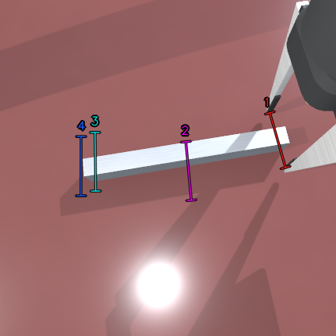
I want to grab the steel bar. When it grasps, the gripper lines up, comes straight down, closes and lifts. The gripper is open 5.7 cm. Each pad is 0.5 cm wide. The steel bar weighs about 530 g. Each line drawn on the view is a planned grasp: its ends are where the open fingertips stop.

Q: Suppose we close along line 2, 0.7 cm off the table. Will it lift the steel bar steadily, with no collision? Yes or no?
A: Yes
